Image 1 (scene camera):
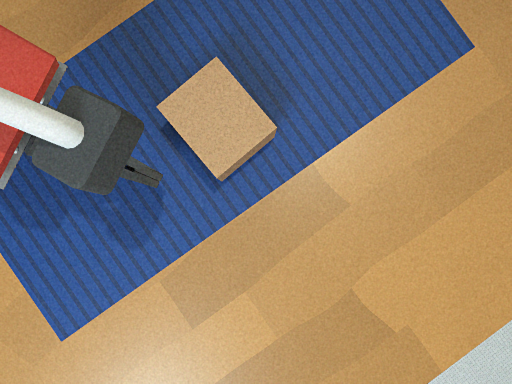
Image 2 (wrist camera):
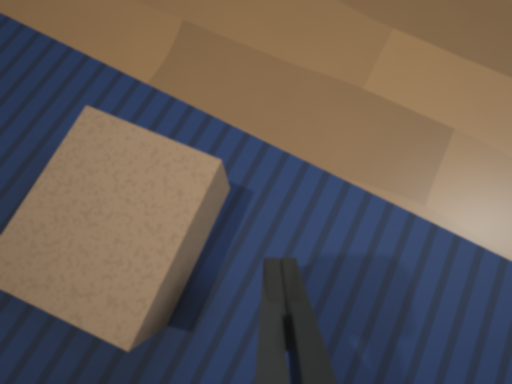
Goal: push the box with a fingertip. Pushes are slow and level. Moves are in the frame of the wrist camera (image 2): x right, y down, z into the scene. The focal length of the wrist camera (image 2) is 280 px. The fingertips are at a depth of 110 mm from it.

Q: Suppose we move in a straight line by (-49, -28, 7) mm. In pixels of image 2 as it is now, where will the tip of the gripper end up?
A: (160, 202)

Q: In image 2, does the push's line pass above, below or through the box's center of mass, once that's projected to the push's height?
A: Above it

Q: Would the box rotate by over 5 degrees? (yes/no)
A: yes

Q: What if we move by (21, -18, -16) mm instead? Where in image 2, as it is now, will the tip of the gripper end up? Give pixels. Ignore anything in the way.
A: (345, 237)

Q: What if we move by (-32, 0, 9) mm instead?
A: (200, 269)
